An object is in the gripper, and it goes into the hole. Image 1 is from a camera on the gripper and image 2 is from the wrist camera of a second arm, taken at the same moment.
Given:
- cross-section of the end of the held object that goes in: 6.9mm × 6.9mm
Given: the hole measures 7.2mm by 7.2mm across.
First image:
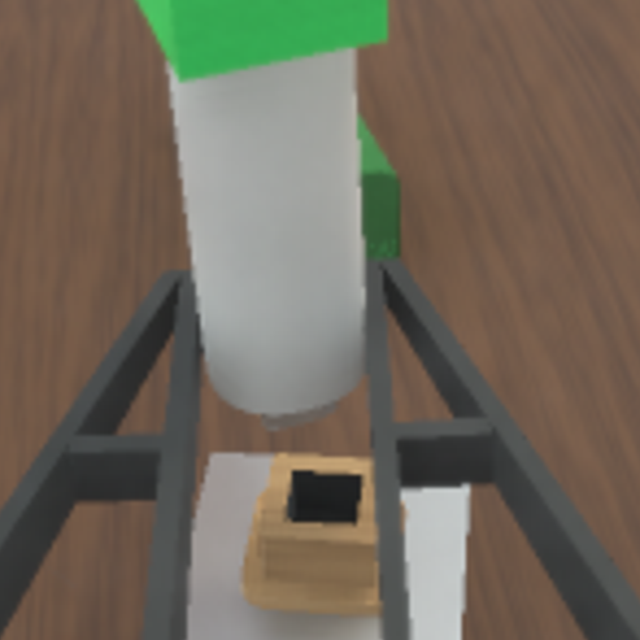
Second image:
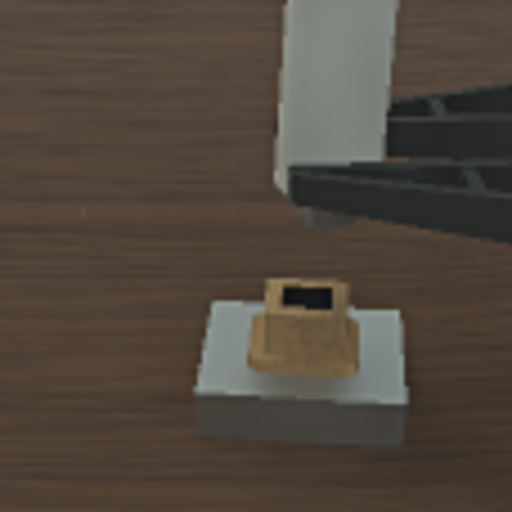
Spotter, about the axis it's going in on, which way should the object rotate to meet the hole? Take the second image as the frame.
Clockwise
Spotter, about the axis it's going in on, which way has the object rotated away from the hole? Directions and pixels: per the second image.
Counterclockwise
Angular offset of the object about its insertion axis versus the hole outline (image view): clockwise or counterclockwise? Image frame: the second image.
counterclockwise
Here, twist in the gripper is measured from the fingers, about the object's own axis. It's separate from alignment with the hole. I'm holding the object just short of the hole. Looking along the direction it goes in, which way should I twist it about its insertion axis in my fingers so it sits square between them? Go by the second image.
Clockwise
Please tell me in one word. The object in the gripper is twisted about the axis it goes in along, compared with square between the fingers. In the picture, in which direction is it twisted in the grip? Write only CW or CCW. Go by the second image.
CCW
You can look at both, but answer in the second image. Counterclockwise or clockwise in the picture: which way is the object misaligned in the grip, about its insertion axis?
counterclockwise
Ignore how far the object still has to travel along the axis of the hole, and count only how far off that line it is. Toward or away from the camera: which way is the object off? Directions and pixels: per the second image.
Toward the camera
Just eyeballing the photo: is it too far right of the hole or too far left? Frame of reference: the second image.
It's too far right.
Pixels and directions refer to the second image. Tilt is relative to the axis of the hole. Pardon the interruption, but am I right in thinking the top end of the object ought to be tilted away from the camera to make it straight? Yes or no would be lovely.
Yes
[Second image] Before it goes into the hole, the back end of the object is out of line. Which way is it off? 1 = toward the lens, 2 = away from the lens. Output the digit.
1
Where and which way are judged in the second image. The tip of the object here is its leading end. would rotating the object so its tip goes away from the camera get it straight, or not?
no
